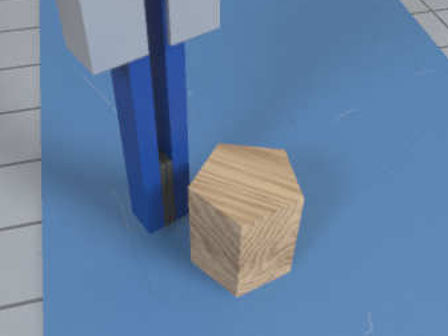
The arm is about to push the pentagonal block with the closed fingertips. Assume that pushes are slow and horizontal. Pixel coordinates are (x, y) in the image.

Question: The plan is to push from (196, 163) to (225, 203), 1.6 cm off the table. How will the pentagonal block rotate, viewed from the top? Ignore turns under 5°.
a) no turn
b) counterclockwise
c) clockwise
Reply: a
